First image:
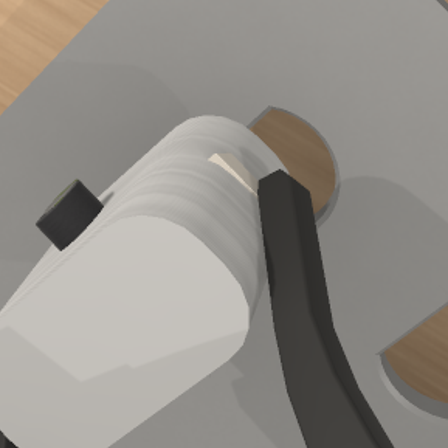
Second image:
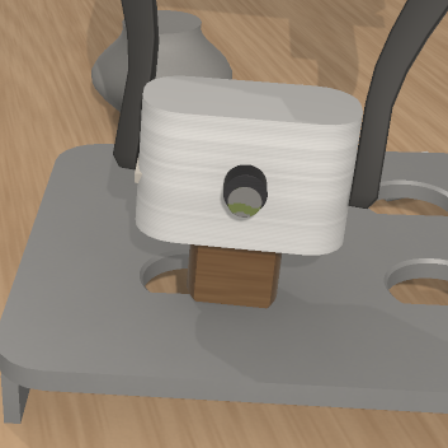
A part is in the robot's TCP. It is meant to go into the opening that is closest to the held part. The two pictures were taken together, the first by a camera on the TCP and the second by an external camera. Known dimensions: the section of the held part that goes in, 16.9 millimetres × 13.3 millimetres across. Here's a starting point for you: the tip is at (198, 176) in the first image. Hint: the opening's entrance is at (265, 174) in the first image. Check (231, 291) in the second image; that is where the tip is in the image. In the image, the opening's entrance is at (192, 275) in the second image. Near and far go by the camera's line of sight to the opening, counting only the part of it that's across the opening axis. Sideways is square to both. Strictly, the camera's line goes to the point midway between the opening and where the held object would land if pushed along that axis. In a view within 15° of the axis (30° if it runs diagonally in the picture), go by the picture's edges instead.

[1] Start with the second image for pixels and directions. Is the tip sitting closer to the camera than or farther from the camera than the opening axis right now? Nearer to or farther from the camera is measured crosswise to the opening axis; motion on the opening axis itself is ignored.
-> Closer

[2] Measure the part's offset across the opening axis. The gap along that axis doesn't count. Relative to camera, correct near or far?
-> Far

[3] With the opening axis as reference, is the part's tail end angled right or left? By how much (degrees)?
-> Right, 3°

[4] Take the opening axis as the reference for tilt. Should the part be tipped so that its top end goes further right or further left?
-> left

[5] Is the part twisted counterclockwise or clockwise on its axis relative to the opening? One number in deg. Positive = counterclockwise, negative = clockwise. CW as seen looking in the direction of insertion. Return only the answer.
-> -1

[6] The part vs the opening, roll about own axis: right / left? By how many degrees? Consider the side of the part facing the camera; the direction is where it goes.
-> Left, 1°
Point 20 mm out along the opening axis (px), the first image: (236, 246)
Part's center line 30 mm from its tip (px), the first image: (126, 299)
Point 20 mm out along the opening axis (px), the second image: (194, 183)
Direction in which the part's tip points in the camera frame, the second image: [-0.03, 0.91, 0.41]
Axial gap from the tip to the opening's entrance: 0.6 mm
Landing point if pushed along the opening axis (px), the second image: (231, 294)
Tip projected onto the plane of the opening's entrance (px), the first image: (199, 175)
